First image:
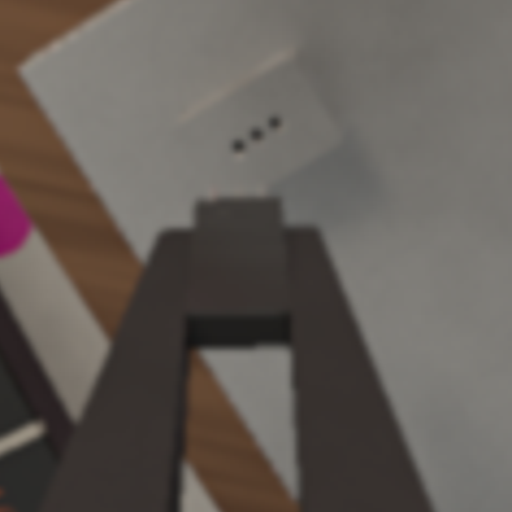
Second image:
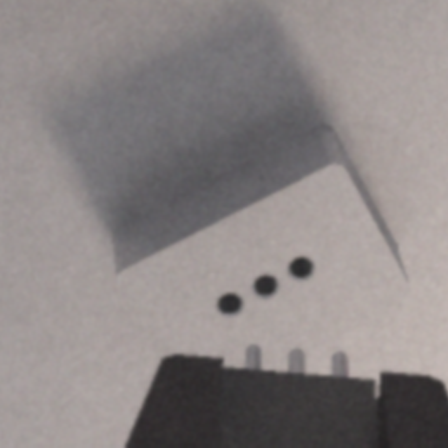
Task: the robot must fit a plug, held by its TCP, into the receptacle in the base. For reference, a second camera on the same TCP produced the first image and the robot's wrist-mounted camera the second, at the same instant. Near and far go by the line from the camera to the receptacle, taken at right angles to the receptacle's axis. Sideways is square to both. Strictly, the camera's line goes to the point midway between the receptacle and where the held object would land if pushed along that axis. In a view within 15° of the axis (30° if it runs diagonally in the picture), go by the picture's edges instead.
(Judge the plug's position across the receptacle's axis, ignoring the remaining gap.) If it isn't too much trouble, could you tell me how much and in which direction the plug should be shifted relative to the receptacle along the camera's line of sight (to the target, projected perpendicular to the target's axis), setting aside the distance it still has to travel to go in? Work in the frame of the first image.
2.0 mm toward the camera

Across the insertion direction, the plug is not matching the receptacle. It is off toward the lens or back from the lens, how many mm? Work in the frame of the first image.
Back from the lens, 2.0 mm.

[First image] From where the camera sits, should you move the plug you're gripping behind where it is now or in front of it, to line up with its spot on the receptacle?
In front

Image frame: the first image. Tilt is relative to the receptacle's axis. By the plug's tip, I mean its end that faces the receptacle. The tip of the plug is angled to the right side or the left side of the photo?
It is angled to the left side.

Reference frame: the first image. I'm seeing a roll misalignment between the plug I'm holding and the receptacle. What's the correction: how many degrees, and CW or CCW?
32° CCW

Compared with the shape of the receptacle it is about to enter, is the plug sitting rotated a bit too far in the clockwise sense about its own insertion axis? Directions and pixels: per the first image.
Yes

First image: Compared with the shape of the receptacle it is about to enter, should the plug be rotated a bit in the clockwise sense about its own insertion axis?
No
